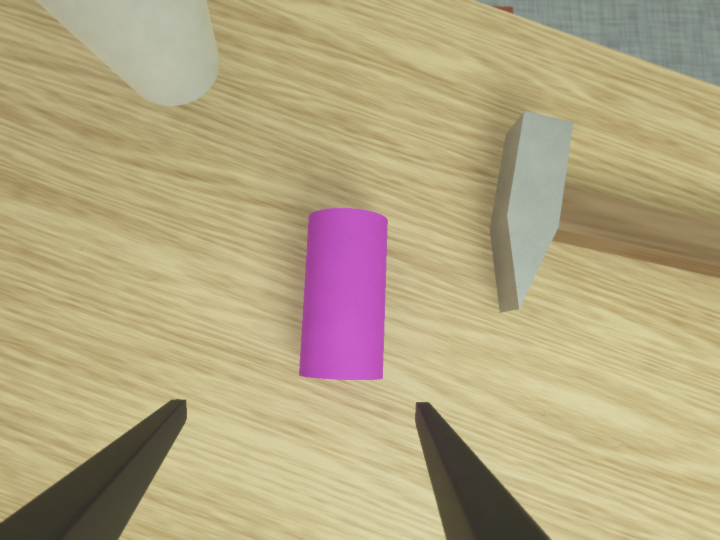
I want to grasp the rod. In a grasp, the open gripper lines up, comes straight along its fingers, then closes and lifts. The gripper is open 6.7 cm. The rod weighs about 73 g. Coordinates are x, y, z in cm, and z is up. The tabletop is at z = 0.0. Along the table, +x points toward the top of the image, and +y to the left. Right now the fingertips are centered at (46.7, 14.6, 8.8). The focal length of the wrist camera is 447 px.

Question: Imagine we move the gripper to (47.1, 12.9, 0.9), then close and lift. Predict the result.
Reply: A finger catches its edge, and pushes it aside.

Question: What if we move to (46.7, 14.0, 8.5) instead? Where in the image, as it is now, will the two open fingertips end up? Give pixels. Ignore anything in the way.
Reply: (210, 407) and (432, 409)

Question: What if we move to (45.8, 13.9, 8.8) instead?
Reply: (207, 442) and (437, 443)
